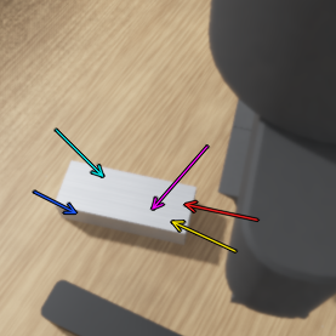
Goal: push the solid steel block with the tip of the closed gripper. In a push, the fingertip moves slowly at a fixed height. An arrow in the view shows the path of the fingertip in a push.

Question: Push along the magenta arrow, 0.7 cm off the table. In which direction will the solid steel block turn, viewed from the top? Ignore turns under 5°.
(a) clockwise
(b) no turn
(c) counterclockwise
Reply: a
